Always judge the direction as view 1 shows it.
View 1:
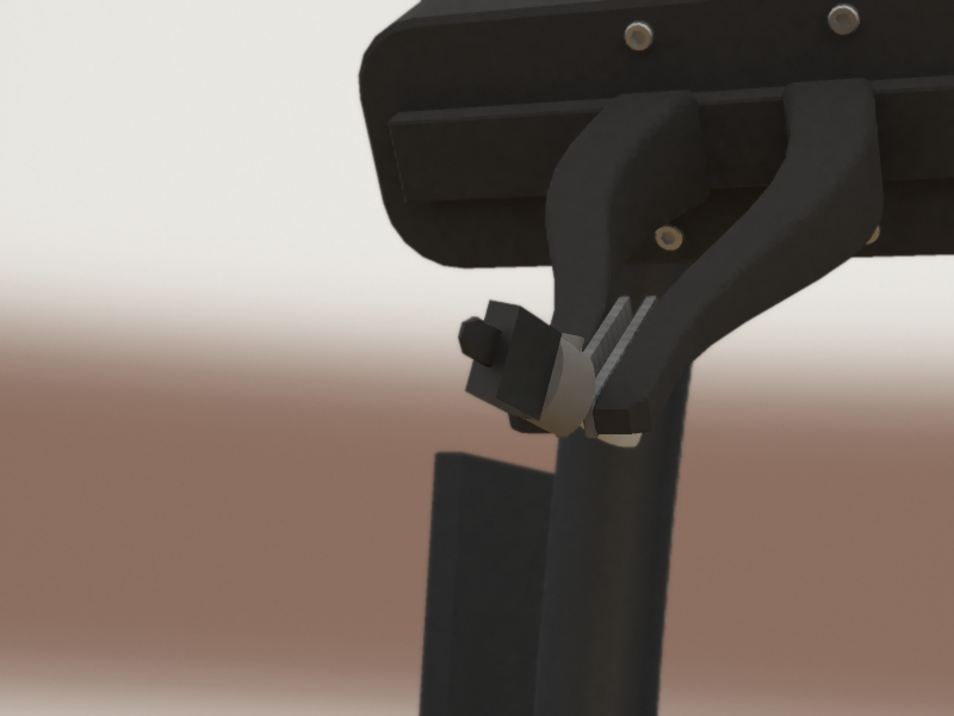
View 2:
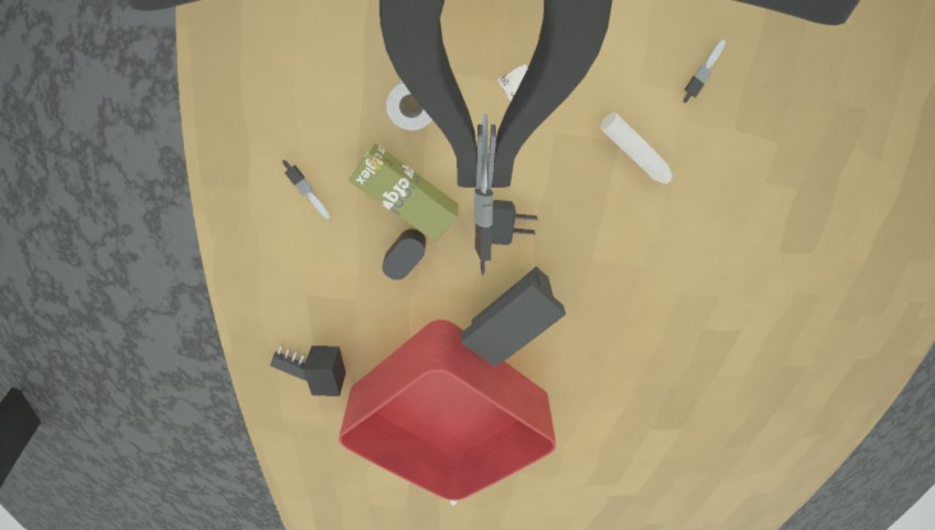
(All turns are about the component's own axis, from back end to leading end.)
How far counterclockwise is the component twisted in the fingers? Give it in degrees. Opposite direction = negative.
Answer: -11
